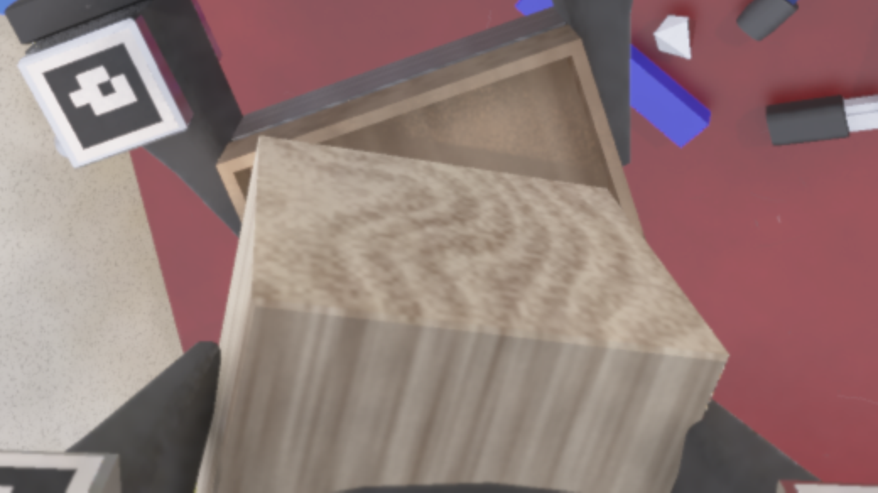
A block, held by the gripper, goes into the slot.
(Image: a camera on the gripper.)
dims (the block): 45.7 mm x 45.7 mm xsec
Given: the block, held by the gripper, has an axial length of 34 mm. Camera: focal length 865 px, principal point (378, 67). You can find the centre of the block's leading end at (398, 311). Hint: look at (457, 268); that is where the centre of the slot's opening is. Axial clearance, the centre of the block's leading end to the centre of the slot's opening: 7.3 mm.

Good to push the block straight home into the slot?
Not yet. Tilt the block's rear end 7 deg left and 6 deg to the near side, pivoting on its leading end. Twist it 33 deg counterclockwise, as seen from its rear end. Move the block 8.5 mm right and 1.9 mm to the near side. Then slide it straight in.
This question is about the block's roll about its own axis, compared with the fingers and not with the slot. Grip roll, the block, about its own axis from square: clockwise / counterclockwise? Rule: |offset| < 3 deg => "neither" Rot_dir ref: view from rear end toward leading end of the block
Clockwise
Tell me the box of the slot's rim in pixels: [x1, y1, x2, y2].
[232, 55, 671, 454]
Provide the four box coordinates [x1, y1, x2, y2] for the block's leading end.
[203, 133, 605, 457]
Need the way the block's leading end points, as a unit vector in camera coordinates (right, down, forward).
[-0.11, -0.35, 0.93]
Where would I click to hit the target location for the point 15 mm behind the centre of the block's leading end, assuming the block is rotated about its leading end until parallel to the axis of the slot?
(398, 378)
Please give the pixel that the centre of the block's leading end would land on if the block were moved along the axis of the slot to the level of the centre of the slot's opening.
(398, 284)
